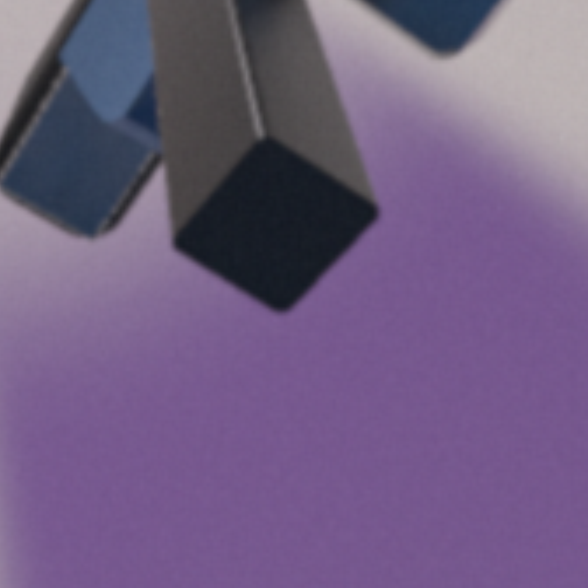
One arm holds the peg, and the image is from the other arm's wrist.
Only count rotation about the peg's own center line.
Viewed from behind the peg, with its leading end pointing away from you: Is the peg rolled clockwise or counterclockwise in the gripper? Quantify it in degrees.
counterclockwise, 5°
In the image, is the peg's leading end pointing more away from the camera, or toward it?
toward
